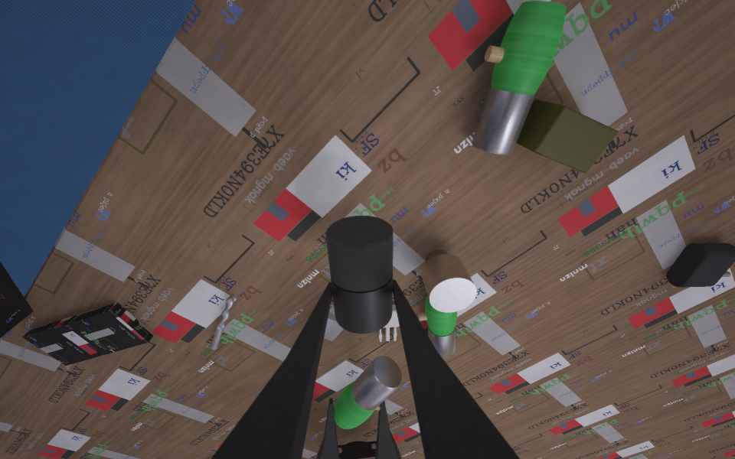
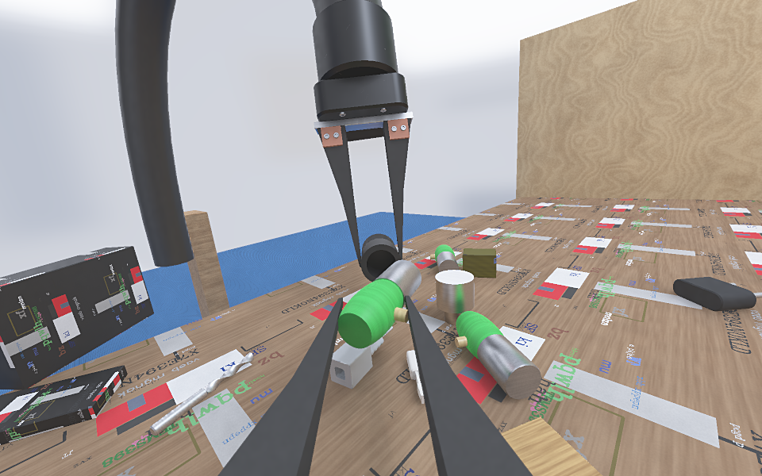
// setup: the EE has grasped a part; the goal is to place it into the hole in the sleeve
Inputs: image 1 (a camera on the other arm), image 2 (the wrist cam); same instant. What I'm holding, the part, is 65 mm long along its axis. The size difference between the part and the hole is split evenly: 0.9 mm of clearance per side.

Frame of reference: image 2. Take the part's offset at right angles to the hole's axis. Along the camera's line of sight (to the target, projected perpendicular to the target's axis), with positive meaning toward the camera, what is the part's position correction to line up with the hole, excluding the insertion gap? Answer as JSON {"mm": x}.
{"mm": -1.6}

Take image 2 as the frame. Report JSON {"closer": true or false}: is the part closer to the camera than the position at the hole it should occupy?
{"closer": true}

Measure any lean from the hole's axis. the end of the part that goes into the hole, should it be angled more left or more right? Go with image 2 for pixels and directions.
left

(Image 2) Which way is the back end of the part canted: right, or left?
It's canted left.

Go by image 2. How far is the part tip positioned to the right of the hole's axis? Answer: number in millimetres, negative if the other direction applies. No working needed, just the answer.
14.5

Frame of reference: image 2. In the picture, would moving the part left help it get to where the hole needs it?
Yes
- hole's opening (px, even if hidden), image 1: [363, 311]
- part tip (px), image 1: [387, 371]
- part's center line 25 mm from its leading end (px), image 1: [369, 389]
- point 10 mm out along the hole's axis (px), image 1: [364, 323]
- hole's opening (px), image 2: [381, 264]
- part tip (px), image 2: [405, 275]
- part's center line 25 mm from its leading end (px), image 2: [389, 292]
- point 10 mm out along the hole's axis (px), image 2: [382, 267]
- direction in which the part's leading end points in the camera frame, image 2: [0.44, -0.29, 0.85]
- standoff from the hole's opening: 48.7 mm
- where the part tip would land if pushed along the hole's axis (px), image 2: [397, 257]
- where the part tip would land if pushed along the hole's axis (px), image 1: [388, 315]

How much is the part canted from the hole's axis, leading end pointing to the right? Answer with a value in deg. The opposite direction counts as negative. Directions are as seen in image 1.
29.9

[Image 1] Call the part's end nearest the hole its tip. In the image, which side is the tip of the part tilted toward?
Right
